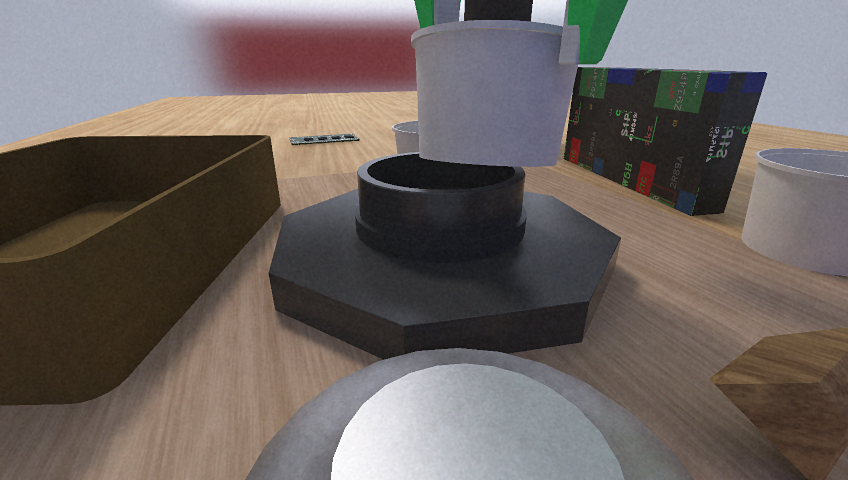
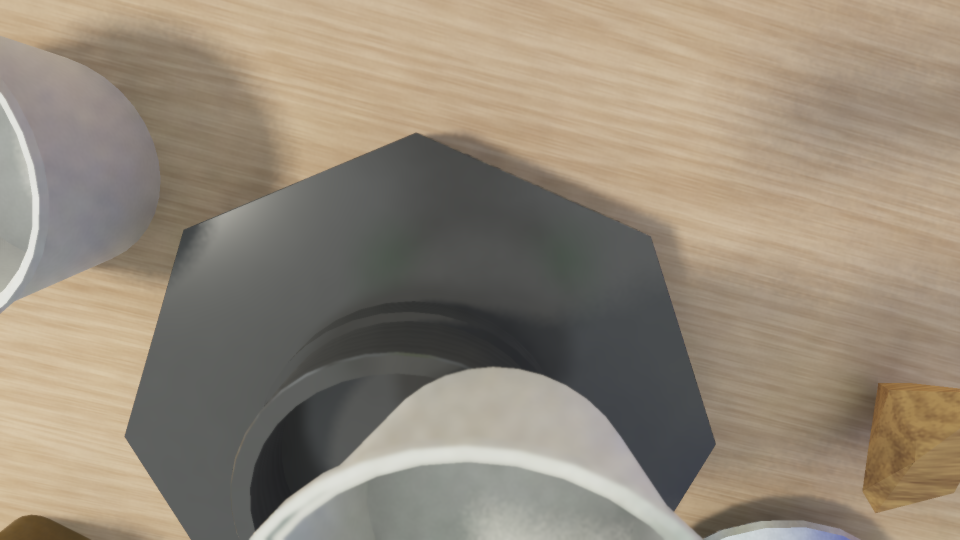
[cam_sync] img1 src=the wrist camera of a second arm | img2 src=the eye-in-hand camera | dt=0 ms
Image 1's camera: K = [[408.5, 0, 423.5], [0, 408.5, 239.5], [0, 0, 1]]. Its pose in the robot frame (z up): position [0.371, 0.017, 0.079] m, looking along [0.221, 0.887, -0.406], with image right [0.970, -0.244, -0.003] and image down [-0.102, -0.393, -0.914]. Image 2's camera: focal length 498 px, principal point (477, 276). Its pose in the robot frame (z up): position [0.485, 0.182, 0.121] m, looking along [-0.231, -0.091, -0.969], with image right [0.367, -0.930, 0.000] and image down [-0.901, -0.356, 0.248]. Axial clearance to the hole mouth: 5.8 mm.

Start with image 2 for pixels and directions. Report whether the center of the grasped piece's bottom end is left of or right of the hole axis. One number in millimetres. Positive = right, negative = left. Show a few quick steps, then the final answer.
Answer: Leading end at (498, 501), hole at (401, 512)
Gap along the axis ≈ 5.8 mm
Pushed straight in, it lands at (496, 480)
Its miss has a component of 92.5 px right
Scale that way ≈ 5.24 px/mm
Offset = 92.5 / 5.24 = 17.7 mm
Answer: 17.7

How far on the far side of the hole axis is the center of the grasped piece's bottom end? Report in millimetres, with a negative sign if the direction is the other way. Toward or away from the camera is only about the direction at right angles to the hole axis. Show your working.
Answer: Image 2: leading end at (498, 501), hole at (401, 512)
Image 1: leading end at (486, 160), hole at (440, 168)
Let g be the gap along the axis, d the offset away from image 2's camera, and s the offset to the right in image 2
s ≈ 17.7 mm
In image 2 it looks -4.5 mm out along the axis: 0.65 g + 0.76 d - 0.1 s = -4.5
In image 1 it looks 3.1 mm out along the axis: 0.97 g - 0.13 d - 0.2 s = 3.1
Solving: g = 5.7 mm, d = -8.5 mm
Answer: -8.5

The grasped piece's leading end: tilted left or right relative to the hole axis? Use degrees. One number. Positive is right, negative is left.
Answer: 6

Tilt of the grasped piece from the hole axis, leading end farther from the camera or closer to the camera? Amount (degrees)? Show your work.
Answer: If it were straight, the grasped piece would be seen about 39° from end-on
It's seen about 31° from end-on
Its back end leans 39 - 31 = 8° closer to the camera, so its leading end points farther from the camera
Answer: Farther, 8°
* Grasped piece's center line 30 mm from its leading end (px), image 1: (494, 72)
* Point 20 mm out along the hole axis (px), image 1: (441, 116)
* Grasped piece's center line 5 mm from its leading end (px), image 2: (496, 518)
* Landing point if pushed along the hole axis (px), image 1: (485, 175)
